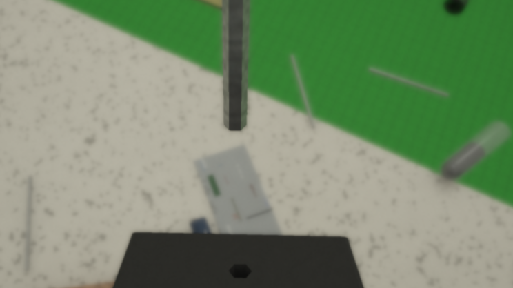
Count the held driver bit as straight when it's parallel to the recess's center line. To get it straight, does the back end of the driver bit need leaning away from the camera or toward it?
Away from the camera

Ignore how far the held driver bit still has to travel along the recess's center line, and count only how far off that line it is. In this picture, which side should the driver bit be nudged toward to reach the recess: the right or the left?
It should be nudged toward the right.
